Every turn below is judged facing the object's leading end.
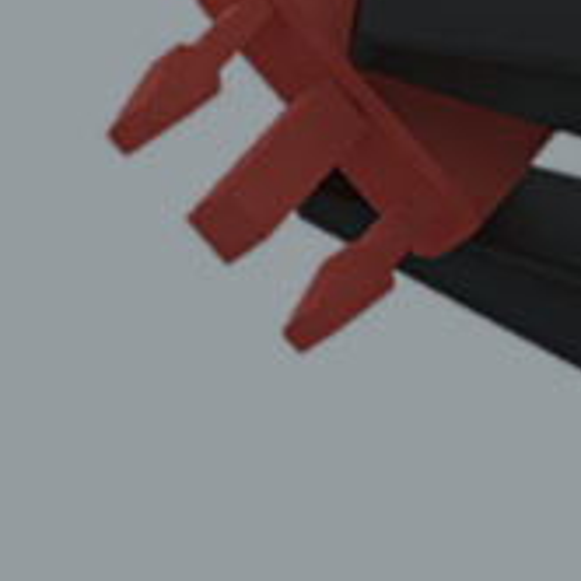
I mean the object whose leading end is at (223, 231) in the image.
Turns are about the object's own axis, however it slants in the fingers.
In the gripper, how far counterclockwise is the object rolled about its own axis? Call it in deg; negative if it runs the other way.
-23
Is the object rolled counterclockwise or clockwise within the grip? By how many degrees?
clockwise, 23°
